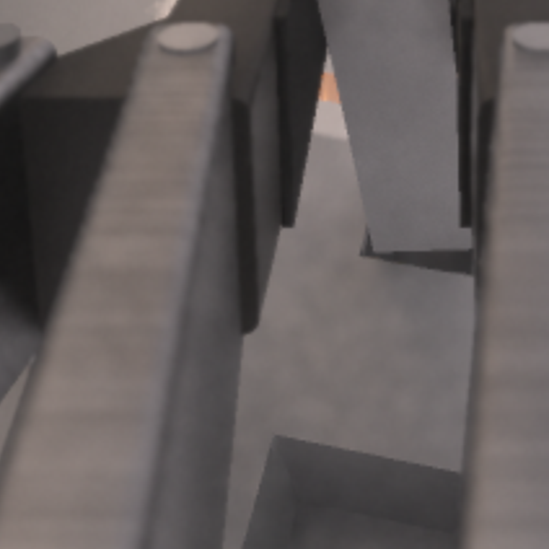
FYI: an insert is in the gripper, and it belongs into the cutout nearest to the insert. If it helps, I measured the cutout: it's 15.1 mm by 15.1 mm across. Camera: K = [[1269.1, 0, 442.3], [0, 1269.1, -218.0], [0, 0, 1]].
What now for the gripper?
Twist the insert 12 degrees clockwise, as seen from its rear end. Then push it straight in.

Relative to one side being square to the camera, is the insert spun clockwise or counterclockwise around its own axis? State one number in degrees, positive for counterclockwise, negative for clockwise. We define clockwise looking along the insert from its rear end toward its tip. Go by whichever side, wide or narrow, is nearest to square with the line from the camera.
-9

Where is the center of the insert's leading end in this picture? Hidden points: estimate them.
(424, 205)

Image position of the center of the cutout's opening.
(428, 211)

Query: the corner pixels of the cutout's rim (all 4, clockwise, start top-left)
(388, 154), (491, 171), (471, 273), (362, 253)

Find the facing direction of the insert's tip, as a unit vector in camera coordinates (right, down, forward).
[0.06, 0.72, 0.69]

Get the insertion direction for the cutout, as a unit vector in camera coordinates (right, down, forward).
[0.04, 0.71, 0.70]

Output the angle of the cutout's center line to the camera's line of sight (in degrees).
27 degrees

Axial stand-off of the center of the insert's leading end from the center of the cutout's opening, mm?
2.2 mm

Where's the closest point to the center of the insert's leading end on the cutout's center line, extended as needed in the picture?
(427, 204)

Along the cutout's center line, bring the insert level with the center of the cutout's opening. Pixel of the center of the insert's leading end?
(425, 212)

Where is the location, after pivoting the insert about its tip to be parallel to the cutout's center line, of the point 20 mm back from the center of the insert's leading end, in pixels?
(416, 129)
